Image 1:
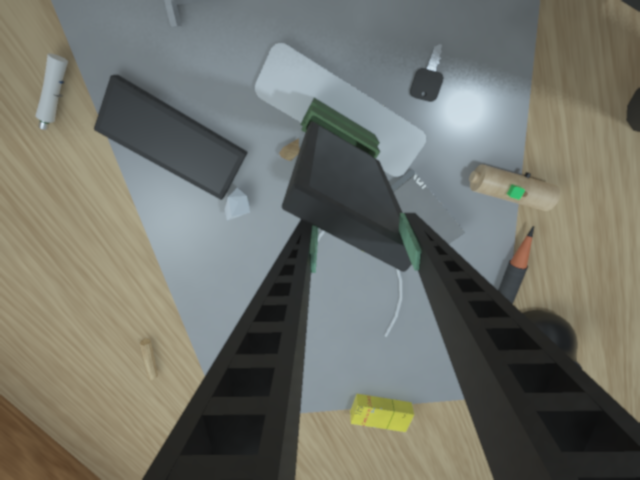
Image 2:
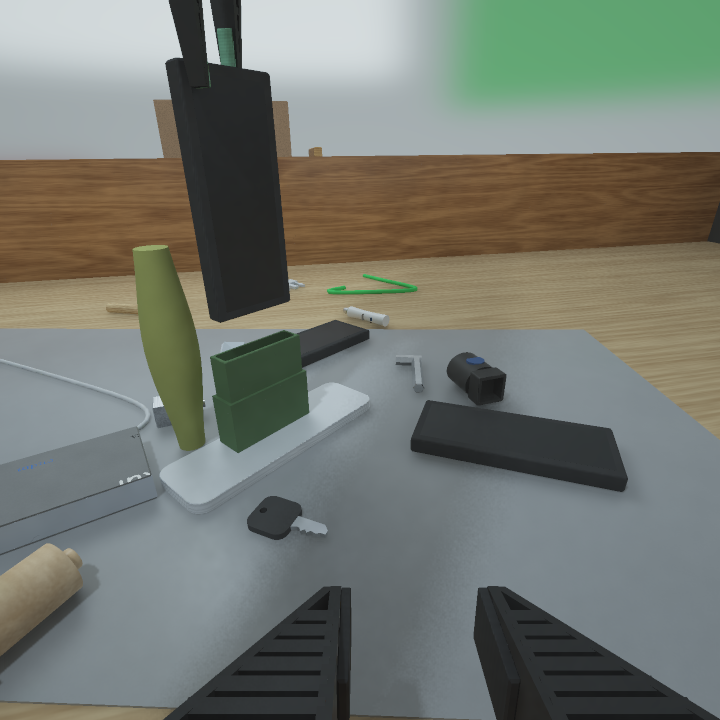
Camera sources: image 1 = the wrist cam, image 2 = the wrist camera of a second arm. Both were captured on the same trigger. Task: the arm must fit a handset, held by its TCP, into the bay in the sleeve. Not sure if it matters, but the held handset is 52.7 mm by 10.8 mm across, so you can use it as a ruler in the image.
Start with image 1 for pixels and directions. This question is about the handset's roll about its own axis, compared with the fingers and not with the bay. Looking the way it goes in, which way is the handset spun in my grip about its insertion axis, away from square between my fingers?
Clockwise
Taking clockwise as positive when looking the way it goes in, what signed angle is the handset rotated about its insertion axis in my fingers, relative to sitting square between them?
32°
